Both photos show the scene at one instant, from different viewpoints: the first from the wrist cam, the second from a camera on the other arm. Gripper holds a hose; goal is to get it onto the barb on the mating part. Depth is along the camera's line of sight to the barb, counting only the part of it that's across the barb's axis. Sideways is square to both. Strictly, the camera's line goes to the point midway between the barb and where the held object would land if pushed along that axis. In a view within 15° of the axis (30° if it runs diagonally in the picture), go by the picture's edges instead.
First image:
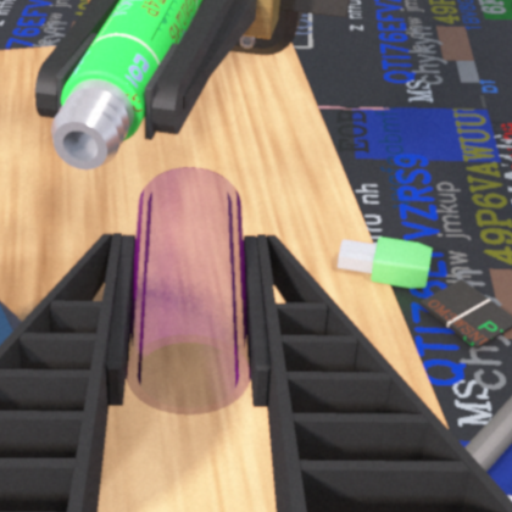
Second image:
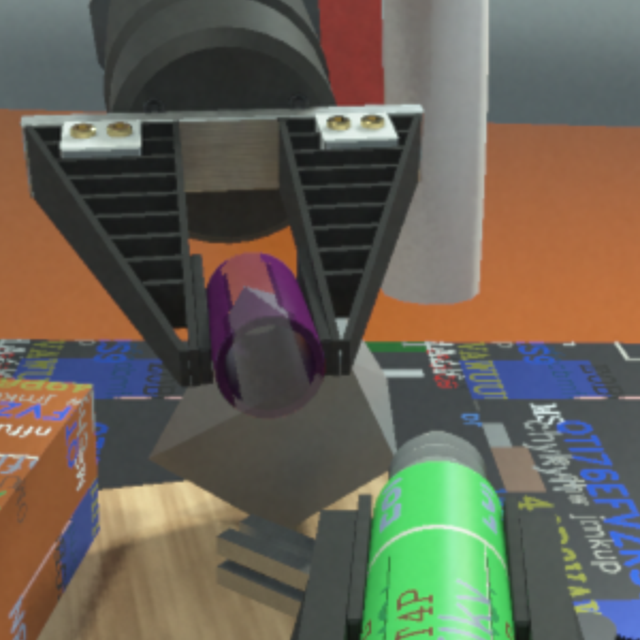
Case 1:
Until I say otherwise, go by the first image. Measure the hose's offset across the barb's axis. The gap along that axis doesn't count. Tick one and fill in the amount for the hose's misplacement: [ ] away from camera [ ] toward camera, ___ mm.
Toward camera, 15.7 mm
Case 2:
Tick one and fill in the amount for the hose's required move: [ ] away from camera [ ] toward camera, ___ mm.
Away from camera, 15.7 mm
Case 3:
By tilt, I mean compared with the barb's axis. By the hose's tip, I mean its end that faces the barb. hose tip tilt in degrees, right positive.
-13
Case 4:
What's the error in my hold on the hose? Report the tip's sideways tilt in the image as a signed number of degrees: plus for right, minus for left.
-13°
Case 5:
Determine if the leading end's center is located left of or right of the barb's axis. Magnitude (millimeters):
Right, 23.6 mm
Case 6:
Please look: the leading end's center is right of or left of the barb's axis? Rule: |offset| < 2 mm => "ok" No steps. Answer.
Right
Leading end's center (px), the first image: (189, 207)
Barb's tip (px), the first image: (80, 146)
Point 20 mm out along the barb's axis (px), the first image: (47, 203)
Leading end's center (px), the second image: (270, 368)
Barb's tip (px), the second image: (437, 465)
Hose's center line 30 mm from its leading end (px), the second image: (256, 312)
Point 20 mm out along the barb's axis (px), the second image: (437, 407)
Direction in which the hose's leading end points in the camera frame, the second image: [0.20, 0.32, -0.92]
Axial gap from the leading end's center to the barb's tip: 22.3 mm
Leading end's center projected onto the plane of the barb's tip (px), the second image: (251, 429)
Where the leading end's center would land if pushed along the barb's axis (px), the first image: (214, 140)
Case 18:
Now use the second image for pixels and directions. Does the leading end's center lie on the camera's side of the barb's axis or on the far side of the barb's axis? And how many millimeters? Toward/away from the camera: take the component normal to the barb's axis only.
Camera's side, 1.6 mm
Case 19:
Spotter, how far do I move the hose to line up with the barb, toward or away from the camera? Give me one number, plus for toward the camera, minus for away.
-1.6 mm
